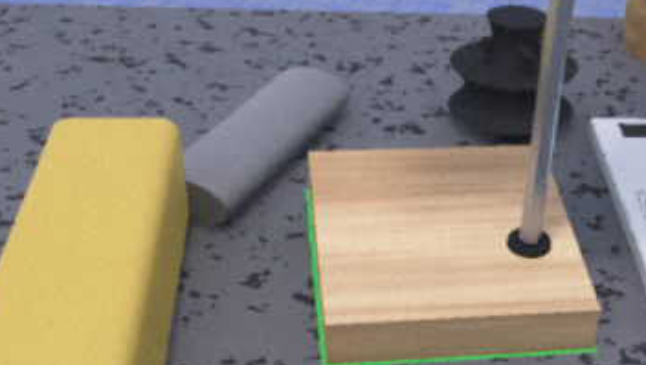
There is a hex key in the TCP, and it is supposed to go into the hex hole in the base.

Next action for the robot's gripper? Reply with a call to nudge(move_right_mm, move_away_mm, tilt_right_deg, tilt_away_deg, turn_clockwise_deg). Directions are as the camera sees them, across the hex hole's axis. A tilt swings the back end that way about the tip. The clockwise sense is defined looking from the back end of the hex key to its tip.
nudge(0.0, 0.0, 0, 0, 0)
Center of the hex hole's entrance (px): (529, 239)
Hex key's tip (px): (529, 239)
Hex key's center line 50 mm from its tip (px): (552, 67)
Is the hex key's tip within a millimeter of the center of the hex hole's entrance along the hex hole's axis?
Yes
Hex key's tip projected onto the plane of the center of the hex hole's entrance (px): (529, 239)
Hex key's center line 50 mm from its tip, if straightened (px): (552, 67)
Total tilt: 0°
